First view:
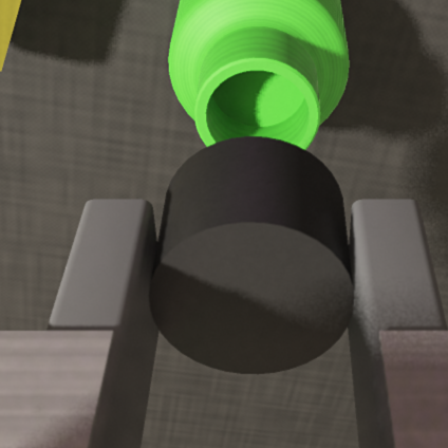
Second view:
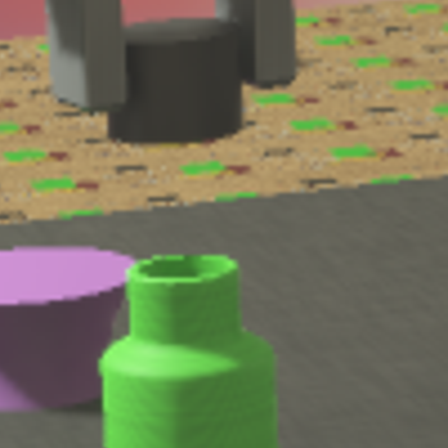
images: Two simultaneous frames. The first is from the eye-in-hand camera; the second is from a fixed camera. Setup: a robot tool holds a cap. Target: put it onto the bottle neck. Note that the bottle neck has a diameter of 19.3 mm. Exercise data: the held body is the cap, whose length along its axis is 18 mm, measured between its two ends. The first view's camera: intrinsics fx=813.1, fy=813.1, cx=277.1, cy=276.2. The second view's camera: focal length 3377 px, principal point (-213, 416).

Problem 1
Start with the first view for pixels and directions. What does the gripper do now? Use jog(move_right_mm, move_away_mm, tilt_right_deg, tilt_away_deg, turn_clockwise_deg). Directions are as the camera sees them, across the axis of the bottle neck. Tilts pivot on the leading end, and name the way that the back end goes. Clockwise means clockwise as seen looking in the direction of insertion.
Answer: jog(0.0, -0.3, 0, 0, 0)
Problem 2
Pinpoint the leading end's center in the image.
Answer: (254, 212)
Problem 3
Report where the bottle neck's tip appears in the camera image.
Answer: (257, 117)
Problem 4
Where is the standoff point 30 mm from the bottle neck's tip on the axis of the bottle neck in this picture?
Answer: (253, 239)
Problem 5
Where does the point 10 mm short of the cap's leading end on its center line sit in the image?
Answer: (253, 261)
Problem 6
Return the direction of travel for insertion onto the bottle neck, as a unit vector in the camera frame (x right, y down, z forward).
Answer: [0.00, -0.66, 0.76]
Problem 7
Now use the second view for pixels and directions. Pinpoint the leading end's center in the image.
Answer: (175, 132)
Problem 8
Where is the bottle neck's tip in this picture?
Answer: (182, 267)
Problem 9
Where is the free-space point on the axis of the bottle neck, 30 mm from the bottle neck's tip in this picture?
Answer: (173, 97)
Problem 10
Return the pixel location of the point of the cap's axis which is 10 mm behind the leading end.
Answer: (172, 74)
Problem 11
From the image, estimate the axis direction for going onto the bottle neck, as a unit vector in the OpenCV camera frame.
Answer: [0.08, 0.96, 0.27]
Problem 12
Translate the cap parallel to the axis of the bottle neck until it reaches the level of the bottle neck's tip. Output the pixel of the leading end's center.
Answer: (183, 267)
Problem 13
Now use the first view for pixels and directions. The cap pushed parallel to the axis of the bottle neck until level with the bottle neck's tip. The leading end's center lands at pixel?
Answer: (257, 119)
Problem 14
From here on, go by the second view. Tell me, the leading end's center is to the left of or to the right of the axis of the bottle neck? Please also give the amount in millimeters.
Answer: 0.1 mm right
